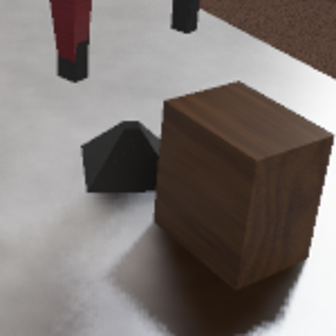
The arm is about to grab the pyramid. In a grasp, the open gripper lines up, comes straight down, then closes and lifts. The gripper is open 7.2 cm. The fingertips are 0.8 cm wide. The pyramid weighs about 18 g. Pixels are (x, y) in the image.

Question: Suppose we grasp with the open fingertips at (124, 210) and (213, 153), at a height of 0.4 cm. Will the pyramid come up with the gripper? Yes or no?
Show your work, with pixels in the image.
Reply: Way in: clear.
The fingers overlap it by 0.5 cm from their tips.
They meet a corner or a slope.
That's too steep for friction to hold.
Answer: No
